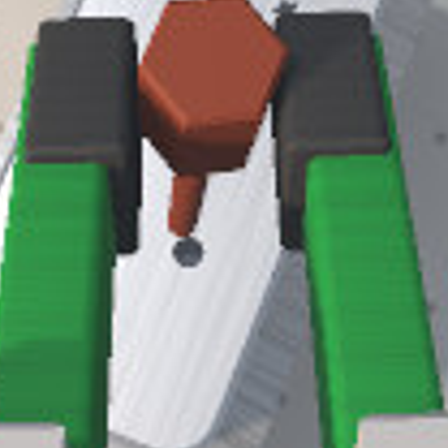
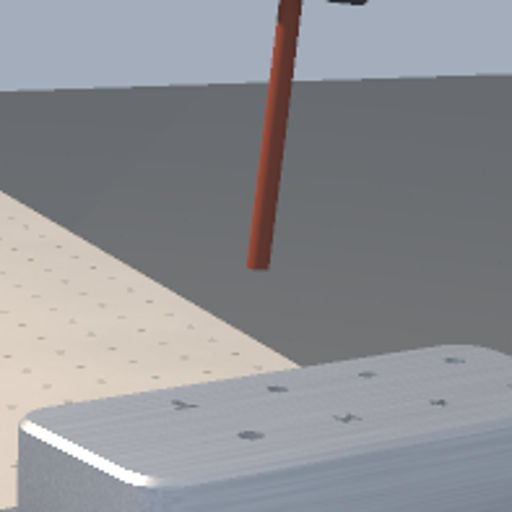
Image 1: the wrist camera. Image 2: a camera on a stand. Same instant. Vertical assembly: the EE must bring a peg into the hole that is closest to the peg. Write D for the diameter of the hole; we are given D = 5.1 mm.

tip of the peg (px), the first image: [182, 222]
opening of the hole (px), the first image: [188, 252]
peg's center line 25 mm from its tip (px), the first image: [190, 180]
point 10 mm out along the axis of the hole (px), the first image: [186, 243]
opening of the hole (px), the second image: [251, 435]
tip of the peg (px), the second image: [257, 267]
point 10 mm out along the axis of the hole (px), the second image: [253, 382]
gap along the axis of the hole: 31.3 mm
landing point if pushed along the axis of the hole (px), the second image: [250, 435]
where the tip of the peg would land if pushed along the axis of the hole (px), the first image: [188, 252]
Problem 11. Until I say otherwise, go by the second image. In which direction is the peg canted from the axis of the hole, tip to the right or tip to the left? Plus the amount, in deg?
5° left
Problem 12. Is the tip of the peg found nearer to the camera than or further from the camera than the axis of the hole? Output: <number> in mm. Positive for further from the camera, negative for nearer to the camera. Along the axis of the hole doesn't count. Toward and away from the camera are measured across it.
0.0
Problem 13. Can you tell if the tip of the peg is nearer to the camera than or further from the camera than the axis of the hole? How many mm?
0.0 mm
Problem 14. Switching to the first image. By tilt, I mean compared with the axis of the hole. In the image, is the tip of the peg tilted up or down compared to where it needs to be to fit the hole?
down
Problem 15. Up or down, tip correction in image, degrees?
Up 2°
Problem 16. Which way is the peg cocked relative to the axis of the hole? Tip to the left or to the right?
left
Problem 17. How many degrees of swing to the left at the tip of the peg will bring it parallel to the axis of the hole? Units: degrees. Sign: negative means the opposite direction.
-4
